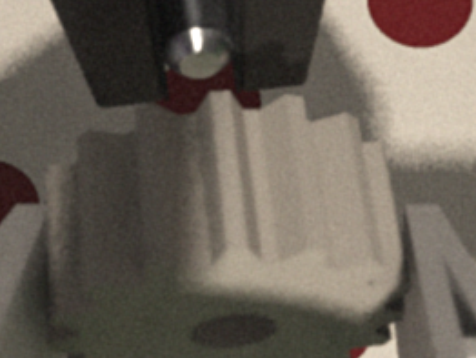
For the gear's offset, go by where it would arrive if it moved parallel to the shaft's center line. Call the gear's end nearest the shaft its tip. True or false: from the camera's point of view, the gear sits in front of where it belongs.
True
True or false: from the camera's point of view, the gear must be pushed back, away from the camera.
True
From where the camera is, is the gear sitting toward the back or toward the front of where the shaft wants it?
front
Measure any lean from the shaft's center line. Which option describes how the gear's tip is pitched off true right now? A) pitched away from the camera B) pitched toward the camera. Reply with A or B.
B
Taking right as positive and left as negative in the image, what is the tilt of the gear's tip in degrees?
1.7°
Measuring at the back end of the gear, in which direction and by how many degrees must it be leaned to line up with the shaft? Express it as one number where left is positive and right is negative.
-1.7°
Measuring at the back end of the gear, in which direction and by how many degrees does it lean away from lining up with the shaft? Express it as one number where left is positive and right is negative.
+1.7°
